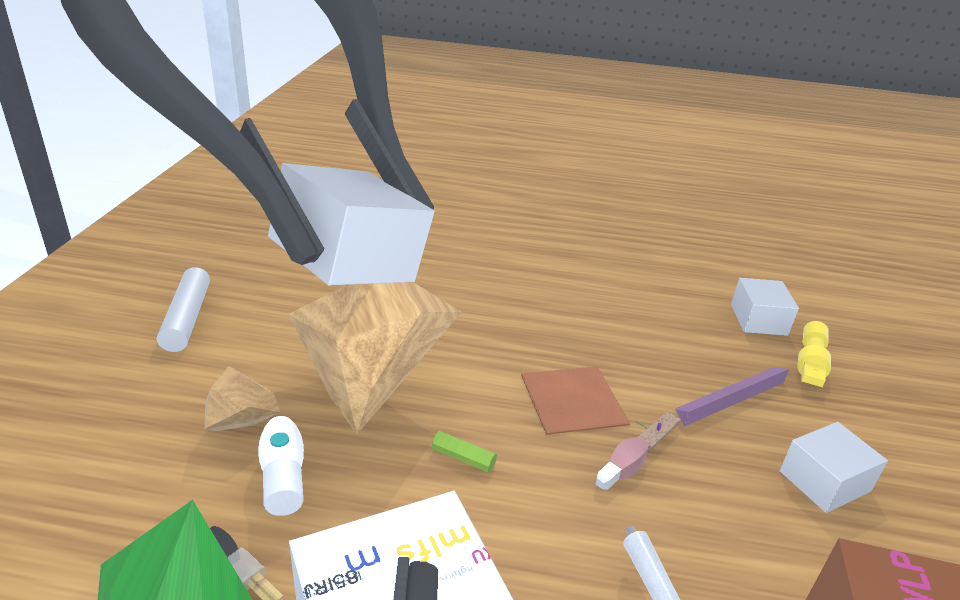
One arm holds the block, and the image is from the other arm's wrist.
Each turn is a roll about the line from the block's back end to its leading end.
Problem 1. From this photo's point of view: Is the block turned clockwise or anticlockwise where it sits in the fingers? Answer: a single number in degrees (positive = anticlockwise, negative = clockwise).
-16

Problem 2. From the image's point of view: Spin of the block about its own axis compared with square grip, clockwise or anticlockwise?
clockwise

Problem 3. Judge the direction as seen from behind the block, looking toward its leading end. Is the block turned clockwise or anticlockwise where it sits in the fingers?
anticlockwise

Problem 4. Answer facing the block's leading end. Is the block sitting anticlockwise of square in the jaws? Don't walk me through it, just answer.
no
